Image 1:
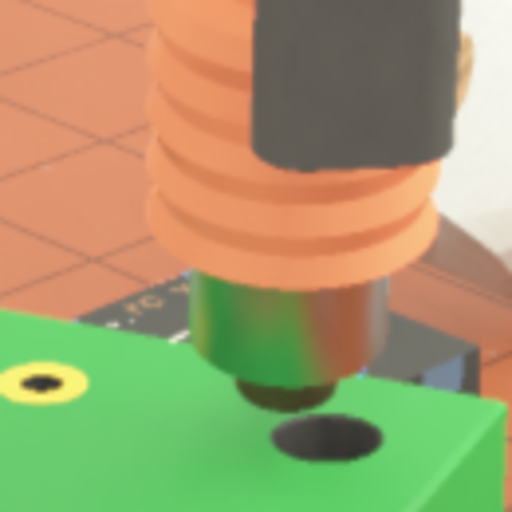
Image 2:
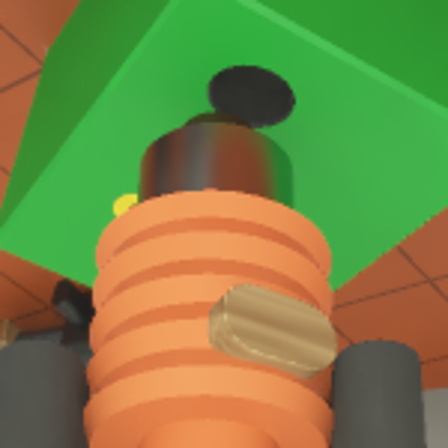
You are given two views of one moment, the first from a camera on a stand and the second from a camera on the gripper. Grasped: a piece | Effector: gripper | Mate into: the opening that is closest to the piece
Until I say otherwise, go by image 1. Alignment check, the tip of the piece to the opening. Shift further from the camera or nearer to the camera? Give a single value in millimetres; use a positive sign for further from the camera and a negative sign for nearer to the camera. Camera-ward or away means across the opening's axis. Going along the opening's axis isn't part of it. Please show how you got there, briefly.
Image 1: leading end at (286, 386), opening at (327, 437)
Image 2: leading end at (217, 137), opening at (250, 97)
Let g be the gap along the axis, d the offset away from image 1's camera, and s the offset to the right in image 1
s ≈ -3.6 mm
In image 1 it looks 4.5 mm out along the axis: 0.9 g + 0.44 d = 4.5
In image 2 it looks -2.9 mm across the axis (right is positive): -1.0 d + 0.03 s = -2.9
Solving: g = 3.6 mm, d = 2.8 mm
Answer: -2.8
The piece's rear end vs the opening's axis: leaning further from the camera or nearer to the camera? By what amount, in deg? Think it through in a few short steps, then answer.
Leading end at (286, 386)
10 mm back along its center line: (289, 288)
If it were straight, that would be at (286, 281)
The difference has a component of 6.0 px nearer to the camera
At about 4.78 px/mm, that's 6.0 / 4.78 = 1.3 mm
Its rear end leans asin(1.3 / 10) = 7° that way, so its leading end points further from the camera
Answer: 7° nearer
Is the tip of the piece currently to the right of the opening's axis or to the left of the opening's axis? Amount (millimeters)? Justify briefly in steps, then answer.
Leading end at (286, 386), opening at (327, 437)
Gap along the axis ≈ 3.6 mm
Pushed straight in, it lands at (286, 423)
Its miss has a component of 41.4 px to the left
Scale that way ≈ 11.39 px/mm
Offset = 41.4 / 11.39 = 3.6 mm
Answer: 3.6 mm left
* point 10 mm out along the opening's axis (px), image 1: (328, 333)
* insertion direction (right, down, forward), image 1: [-0.02, 0.86, 0.51]
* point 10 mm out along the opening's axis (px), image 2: (238, 166)
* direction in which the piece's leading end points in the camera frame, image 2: [0.00, -0.87, 0.49]
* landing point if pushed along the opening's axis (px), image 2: (222, 113)
